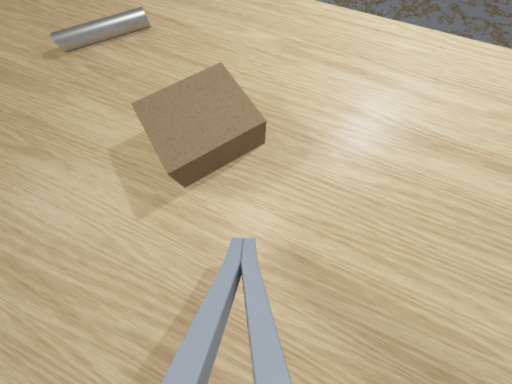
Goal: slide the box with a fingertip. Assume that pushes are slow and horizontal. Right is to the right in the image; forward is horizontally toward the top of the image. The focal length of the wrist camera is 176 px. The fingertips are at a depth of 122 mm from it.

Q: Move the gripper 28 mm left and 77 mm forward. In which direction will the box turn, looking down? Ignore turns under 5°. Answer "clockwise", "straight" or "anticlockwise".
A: straight

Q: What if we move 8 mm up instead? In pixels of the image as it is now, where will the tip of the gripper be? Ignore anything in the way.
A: (242, 245)
